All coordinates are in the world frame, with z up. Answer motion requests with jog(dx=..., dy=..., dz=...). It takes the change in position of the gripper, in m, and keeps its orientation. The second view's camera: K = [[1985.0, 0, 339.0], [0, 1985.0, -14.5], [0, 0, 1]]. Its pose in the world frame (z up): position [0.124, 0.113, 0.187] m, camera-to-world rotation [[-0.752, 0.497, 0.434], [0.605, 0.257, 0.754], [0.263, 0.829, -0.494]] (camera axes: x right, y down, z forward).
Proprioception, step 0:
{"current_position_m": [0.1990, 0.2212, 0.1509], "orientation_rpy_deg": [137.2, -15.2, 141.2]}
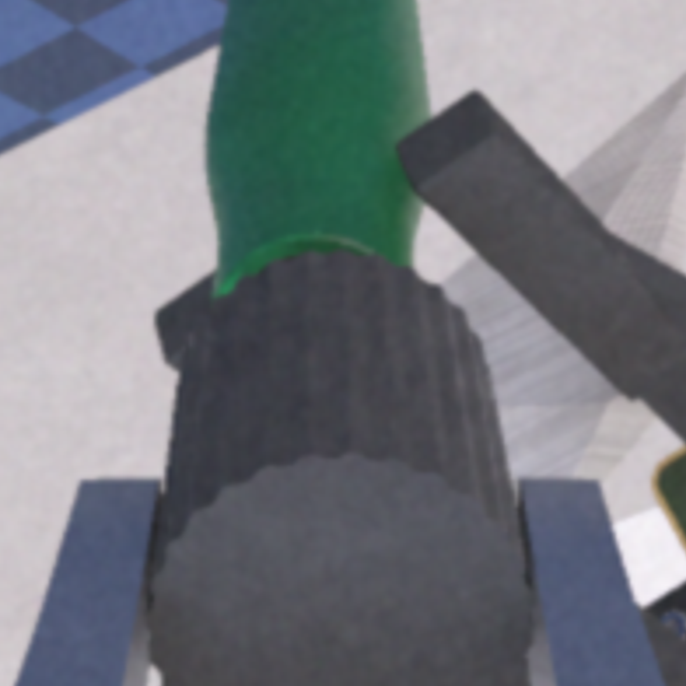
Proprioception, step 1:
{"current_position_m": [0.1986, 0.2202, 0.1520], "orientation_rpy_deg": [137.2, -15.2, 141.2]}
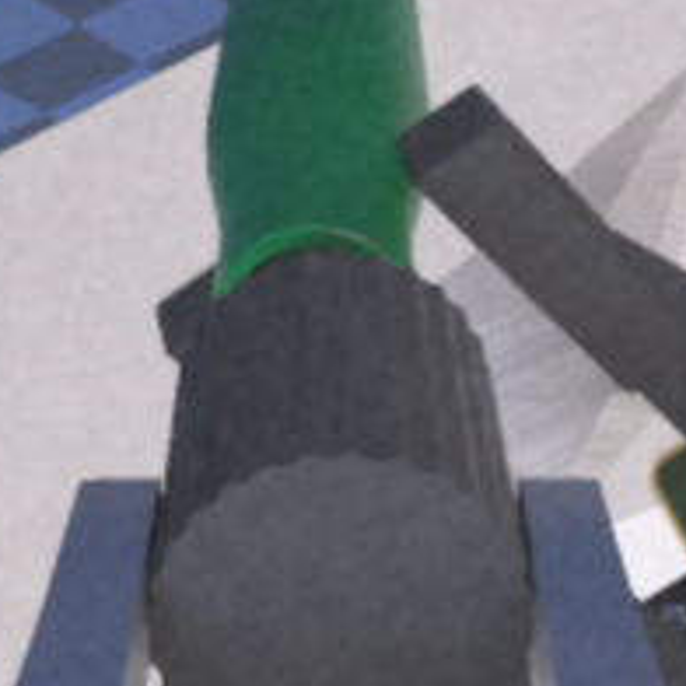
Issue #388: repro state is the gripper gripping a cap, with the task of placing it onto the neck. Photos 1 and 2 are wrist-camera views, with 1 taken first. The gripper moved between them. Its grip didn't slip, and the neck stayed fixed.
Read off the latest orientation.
[137.2, -15.2, 141.2]
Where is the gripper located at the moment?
[0.1986, 0.2202, 0.1520]
